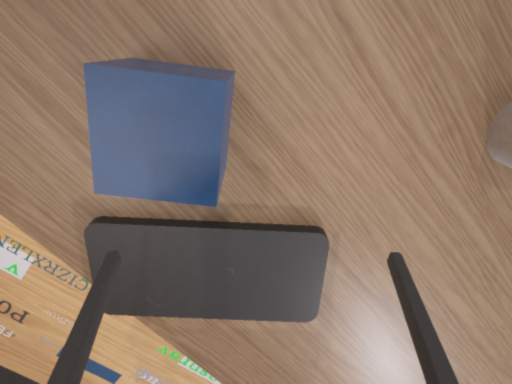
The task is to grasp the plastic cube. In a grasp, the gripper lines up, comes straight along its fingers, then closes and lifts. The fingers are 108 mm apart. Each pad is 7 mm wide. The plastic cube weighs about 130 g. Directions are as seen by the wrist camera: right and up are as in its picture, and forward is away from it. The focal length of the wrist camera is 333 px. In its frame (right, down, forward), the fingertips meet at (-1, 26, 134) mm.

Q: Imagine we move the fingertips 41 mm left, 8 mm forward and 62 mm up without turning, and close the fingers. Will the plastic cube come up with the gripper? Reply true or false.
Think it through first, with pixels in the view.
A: Open fingertips: (30, 105) and (284, 107)
Their height above the table: 38 mm
Way in: clear.
The fingers overlap it by 17 mm from their tips.
Width at the pads: 53 mm
Once gripped, the pads press on it about 5° from head-on.
Weight: about 130 g
Center of mass: (171, 126)
The pads can hold that.
Answer: true
